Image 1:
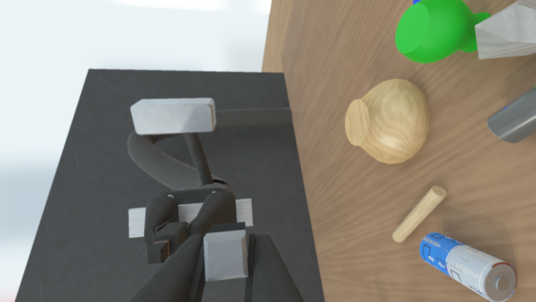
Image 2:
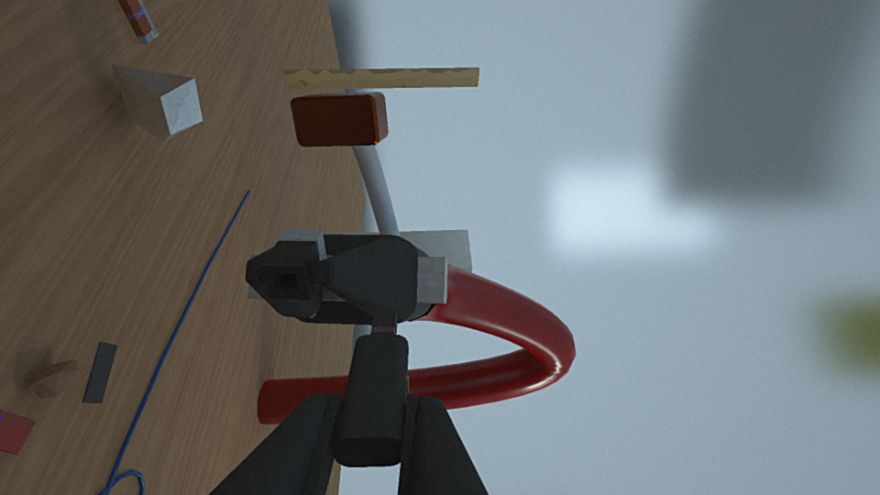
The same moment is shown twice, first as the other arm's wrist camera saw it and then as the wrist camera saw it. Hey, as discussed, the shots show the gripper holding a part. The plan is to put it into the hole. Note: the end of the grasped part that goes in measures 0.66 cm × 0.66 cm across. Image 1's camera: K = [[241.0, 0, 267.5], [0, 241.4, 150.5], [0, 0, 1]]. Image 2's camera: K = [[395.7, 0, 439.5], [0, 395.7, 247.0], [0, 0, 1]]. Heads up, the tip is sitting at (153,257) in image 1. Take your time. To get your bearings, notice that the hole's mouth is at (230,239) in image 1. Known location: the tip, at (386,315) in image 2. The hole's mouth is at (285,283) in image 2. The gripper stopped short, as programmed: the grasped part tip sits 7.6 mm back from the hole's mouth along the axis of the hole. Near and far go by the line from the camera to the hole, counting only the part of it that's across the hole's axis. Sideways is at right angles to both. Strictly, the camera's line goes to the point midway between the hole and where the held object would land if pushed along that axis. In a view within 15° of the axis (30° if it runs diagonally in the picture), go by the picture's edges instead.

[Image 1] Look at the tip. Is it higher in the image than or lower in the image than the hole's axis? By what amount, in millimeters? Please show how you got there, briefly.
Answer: Tip at (153,257), hole at (230,239)
Gap along the axis ≈ 7.6 mm
Pushed straight in, it lands at (146,263)
Its miss has a component of 21.6 px toward the bottom of the picture
Scale that way ≈ 2.63 px/mm
Offset = 21.6 / 2.63 = 8.2 mm
Final answer: lower, 8.2 mm
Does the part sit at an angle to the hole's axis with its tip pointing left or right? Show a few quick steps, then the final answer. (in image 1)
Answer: Tip at (153,257)
30 mm back along its center line: (171,237)
If it were straight, that would be at (174,239)
The difference has a component of 3.0 px left
At about 1.9 px/mm, that's 3.0 / 1.9 = 1.6 mm
Its tail end leans asin(1.6 / 30) = 3° that way, so its tip points right
Final answer: right
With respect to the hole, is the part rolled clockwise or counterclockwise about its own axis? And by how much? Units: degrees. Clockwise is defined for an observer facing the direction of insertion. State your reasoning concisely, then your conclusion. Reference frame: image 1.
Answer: Across its tip, its midline runs from (147,258) to (160,256)
Matched to the hole, that would run from (147,258) to (160,256)
So it's rolled about 0°
Final answer: 0°
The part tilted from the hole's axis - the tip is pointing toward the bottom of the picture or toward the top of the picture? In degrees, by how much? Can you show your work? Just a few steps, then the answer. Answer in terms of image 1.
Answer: Tip at (153,257)
30 mm back along its center line: (171,237)
If it were straight, that would be at (174,239)
The difference has a component of 2.8 px toward the top of the picture
At about 1.91 px/mm, that's 2.8 / 1.91 = 1.5 mm
Its tail end leans asin(1.5 / 30) = 3° that way, so its tip points toward the bottom of the picture
Final answer: down, 3°
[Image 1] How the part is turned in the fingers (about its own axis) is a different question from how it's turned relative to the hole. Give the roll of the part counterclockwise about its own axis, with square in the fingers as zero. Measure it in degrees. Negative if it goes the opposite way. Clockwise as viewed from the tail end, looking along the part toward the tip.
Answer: 0
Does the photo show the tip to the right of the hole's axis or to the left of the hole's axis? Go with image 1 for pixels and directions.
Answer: left
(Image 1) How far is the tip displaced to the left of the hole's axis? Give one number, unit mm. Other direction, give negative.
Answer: 32.0
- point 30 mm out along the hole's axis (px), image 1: (233,225)
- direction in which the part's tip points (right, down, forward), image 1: [0.15, -0.07, -0.99]
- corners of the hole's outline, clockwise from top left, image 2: (271,273), (295,273), (299,292), (276,292)
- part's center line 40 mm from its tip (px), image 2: (371,431)
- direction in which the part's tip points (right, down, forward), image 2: [-0.04, -0.48, 0.87]
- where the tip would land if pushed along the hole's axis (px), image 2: (389,299)
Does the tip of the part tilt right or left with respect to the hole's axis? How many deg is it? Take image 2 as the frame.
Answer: left, 1°
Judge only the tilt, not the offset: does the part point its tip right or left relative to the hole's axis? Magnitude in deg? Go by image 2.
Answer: left, 1°
